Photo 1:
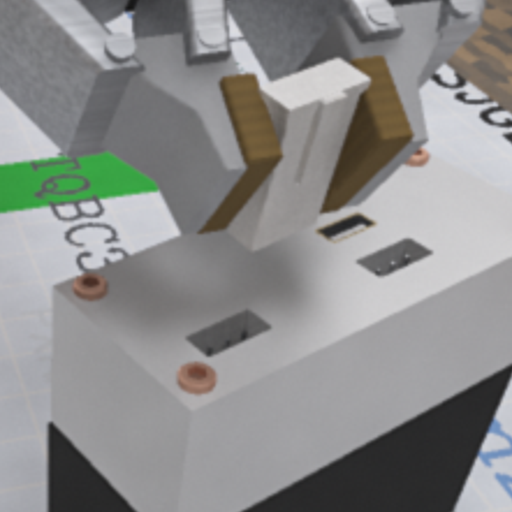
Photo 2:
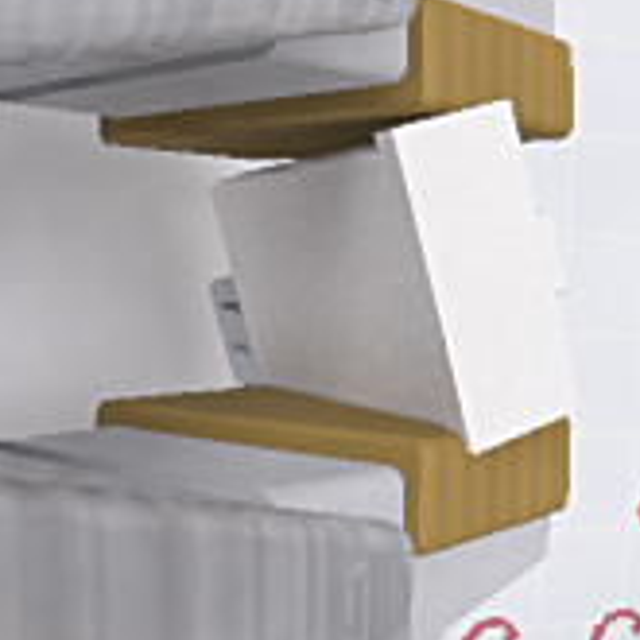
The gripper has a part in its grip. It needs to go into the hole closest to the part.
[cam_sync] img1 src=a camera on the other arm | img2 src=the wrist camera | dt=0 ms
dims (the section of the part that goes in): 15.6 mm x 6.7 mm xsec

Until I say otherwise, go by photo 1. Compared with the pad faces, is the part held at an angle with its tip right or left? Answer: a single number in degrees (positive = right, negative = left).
0

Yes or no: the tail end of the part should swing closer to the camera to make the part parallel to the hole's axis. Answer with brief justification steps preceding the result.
If it were straight, the part would be seen about 58° from end-on
It's seen about 52° from end-on
Its tail end leans 58 - 52 = 6° closer to the camera, so its tip points farther from the camera
Final answer: No

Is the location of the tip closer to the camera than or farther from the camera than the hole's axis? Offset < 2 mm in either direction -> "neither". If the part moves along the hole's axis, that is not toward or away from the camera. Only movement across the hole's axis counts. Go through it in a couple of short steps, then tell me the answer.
Photo 1: tip at (271, 228), hole at (228, 332)
Photo 2: tip at (274, 273), hole at (266, 355)
Let g be the gap along the axis, d the offset away from photo 1's camera, and s the offset to the right in photo 1
s ≈ 4.3 mm
In photo 1 it looks 19.6 mm out along the axis: 0.78 g + 0.62 d - 0.01 s = 19.6
In photo 2 it looks -1.4 mm out along the axis: 0.26 g - 0.94 d + 0.21 s = -1.4
Solving: g = 19.0 mm, d = 7.7 mm
Final answer: Farther

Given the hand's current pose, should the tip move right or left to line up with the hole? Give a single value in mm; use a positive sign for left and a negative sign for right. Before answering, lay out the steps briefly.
Tip at (271, 228), hole at (228, 332)
Gap along the axis ≈ 19.0 mm
Pushed straight in, it lands at (256, 311)
Its miss has a component of 23.4 px right
Scale that way ≈ 5.4 px/mm
Offset = 23.4 / 5.4 = 4.3 mm
Final answer: +4.3

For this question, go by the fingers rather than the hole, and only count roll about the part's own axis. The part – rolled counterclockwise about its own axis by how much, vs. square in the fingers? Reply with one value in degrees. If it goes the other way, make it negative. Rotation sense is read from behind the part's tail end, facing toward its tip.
+17
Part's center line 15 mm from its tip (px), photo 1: (292, 159)
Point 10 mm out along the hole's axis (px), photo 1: (235, 289)
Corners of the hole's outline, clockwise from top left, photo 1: (183, 337), (248, 308), (273, 327), (208, 357)
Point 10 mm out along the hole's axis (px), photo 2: (296, 365)
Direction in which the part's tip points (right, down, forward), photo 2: [-0.41, 0.00, 0.91]
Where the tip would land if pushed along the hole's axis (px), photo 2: (220, 270)
